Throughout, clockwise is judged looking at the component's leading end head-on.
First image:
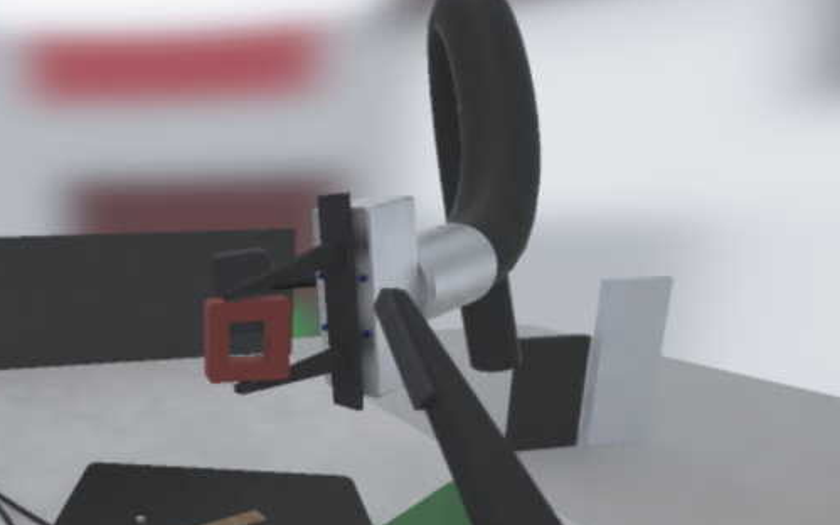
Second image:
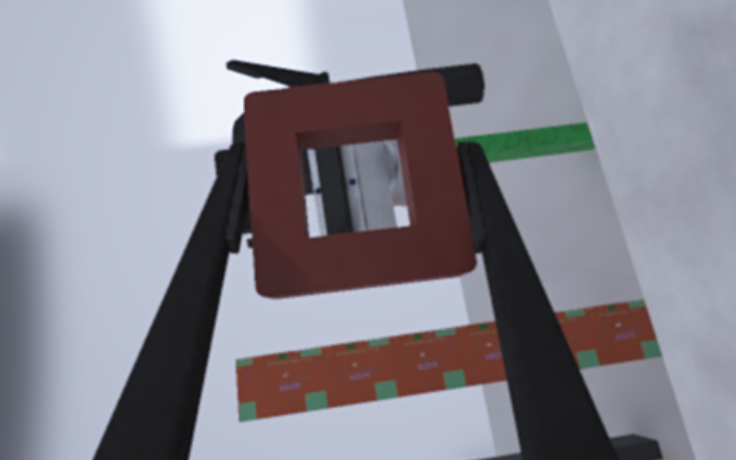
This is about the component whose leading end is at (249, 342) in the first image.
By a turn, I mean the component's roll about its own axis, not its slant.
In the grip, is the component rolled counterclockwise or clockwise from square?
Clockwise
